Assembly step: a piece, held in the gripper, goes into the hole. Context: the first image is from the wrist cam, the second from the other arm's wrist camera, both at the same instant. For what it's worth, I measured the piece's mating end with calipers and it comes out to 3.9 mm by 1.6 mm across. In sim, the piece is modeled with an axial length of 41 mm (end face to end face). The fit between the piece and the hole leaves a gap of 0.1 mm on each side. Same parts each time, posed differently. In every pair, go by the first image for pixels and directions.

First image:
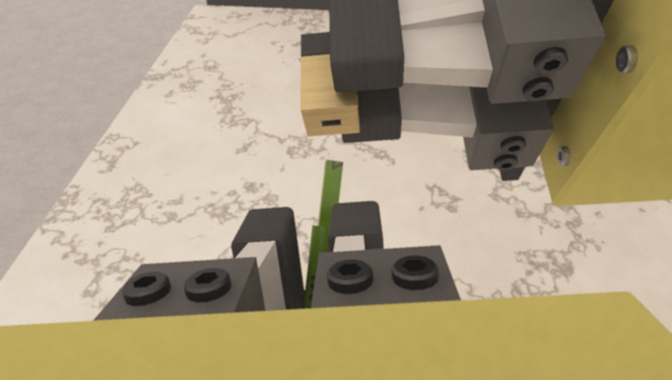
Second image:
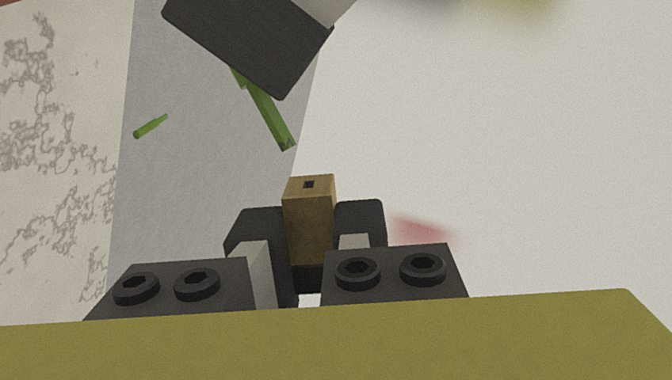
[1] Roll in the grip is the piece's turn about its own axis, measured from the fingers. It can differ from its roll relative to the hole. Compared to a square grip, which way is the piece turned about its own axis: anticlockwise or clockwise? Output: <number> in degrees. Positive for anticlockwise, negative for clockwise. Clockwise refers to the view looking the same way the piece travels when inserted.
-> -17

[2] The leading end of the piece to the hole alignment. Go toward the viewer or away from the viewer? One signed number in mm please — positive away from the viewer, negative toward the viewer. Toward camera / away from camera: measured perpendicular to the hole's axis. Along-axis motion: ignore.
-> -3.0

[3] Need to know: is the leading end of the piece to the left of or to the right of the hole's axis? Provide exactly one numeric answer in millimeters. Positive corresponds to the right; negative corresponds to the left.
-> 0.4

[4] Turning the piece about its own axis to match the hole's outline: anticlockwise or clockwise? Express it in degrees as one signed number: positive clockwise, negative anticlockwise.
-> -19

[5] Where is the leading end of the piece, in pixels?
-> (334, 160)

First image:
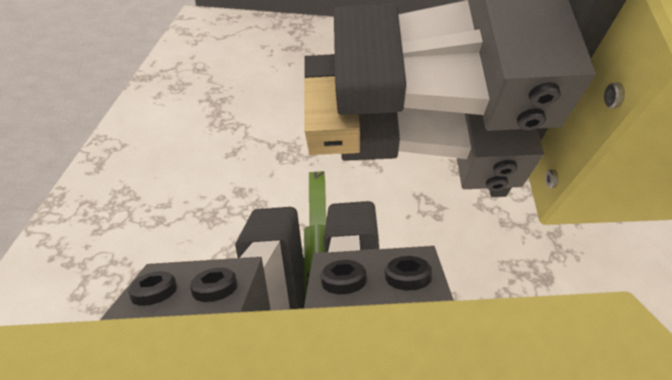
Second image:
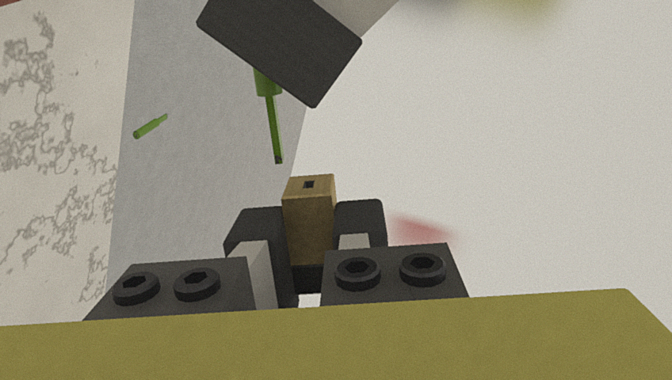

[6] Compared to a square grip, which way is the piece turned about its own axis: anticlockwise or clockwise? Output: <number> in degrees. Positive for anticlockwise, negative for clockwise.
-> 0

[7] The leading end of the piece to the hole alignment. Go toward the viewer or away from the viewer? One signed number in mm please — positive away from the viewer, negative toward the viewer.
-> -6.6

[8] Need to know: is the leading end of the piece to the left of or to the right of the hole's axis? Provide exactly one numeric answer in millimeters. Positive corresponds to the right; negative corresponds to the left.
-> -4.1

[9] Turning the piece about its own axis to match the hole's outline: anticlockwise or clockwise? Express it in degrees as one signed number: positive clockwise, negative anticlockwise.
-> 2

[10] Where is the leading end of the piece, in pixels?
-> (317, 173)

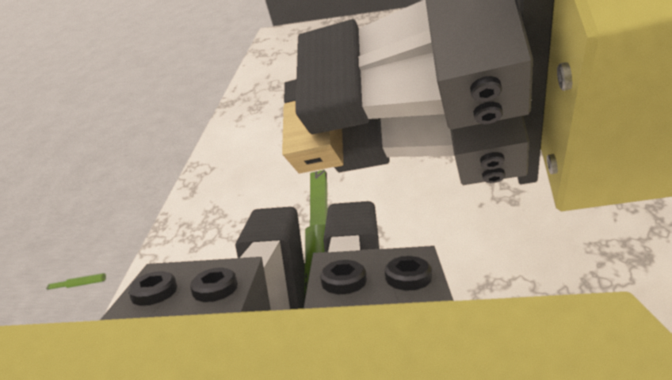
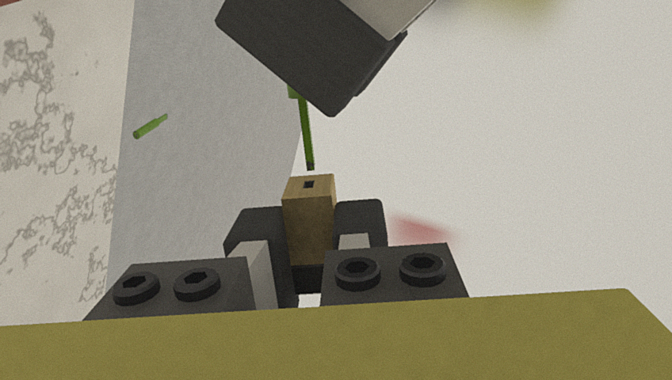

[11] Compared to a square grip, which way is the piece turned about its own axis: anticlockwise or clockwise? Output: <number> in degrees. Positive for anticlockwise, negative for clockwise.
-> 17

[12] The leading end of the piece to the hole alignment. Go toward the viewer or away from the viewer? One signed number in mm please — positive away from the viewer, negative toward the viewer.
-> 1.8

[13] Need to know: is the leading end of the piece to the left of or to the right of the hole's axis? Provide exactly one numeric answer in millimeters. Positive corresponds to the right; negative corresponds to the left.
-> 1.3

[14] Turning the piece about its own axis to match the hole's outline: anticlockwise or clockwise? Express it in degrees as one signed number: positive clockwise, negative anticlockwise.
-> 3

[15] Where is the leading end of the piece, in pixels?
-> (318, 172)
